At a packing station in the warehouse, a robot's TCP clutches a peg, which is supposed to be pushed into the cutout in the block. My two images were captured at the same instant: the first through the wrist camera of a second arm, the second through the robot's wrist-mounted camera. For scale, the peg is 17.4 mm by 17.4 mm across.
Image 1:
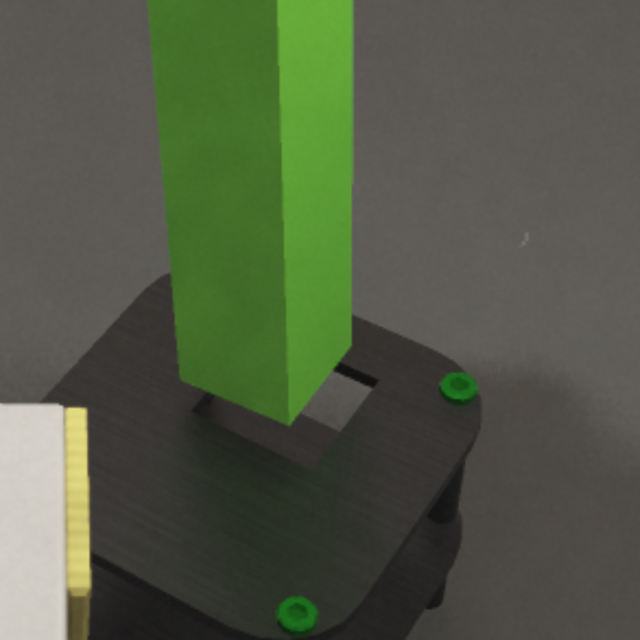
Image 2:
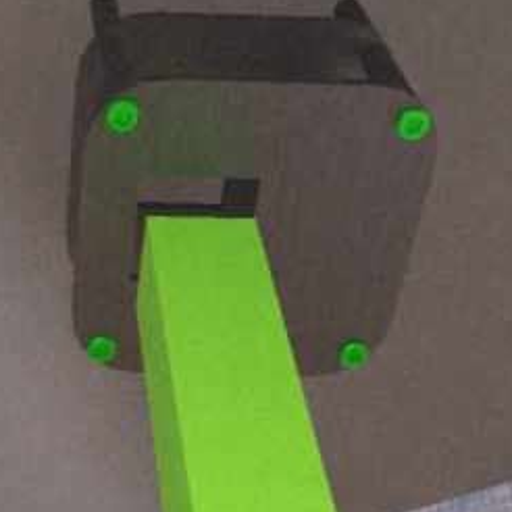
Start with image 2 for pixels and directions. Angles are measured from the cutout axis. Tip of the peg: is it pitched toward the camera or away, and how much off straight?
Toward, 3.3°
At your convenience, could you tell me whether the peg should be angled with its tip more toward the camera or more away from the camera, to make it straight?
Away
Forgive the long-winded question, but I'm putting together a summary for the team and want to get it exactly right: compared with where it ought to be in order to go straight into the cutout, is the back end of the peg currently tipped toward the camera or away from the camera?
Away
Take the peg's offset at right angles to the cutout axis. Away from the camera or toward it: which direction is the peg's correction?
Toward the camera.
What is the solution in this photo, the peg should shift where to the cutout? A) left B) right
B
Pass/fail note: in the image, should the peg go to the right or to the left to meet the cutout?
To the right
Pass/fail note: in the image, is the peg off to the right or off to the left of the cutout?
Off to the left
